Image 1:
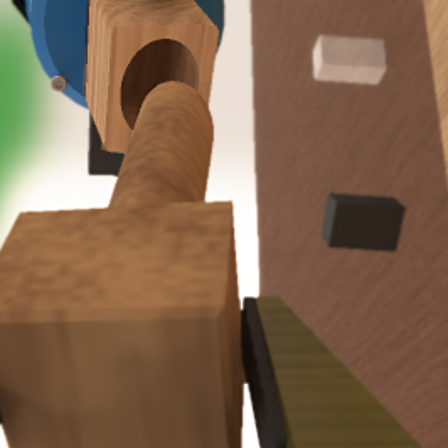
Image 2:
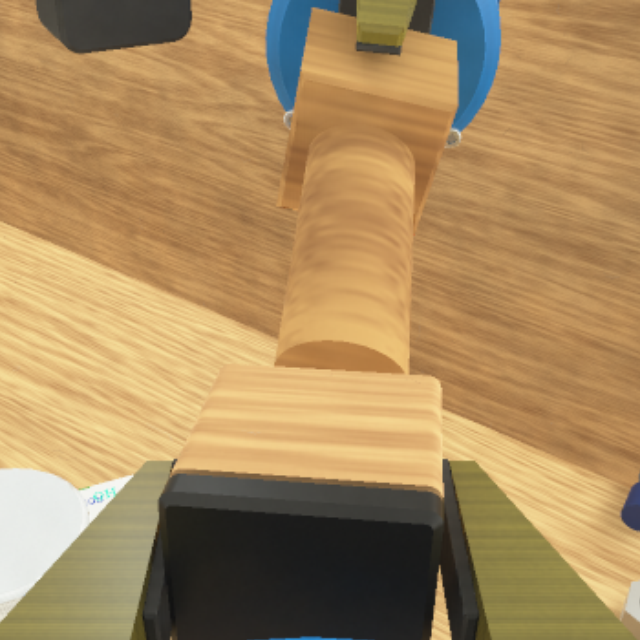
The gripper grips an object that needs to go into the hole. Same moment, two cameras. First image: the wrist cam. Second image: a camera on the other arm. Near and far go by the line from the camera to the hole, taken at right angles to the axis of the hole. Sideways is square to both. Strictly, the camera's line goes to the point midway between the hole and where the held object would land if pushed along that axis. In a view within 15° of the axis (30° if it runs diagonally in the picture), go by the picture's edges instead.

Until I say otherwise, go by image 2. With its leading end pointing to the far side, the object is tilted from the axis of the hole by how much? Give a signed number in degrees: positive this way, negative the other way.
20
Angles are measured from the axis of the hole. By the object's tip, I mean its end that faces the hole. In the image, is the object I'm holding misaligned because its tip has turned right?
Yes
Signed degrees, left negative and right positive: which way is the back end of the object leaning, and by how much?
-4°
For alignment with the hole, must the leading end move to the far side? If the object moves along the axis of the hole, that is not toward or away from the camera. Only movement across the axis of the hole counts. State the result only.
yes
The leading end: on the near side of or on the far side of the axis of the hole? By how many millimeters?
1.4 mm to the near side
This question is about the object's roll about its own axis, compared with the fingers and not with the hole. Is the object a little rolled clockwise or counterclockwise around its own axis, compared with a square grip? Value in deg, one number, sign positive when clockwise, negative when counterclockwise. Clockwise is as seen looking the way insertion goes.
-7
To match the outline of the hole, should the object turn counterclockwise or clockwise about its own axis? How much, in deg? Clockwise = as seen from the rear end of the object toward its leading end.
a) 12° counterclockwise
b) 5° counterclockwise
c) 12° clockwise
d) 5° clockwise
c
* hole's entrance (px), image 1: [160, 91]
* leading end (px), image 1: [176, 130]
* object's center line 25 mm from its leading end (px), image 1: [162, 186]
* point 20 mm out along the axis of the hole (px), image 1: [182, 130]
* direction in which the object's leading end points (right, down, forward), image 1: [0.16, -0.56, 0.81]
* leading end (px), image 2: [341, 378]
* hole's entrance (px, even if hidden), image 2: [326, 448]
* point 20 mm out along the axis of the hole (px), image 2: [339, 385]
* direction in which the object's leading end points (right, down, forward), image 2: [-0.09, 0.80, -0.60]
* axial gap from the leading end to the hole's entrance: 19.8 mm
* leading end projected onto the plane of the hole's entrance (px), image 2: [328, 440]
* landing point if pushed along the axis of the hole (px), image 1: [154, 92]
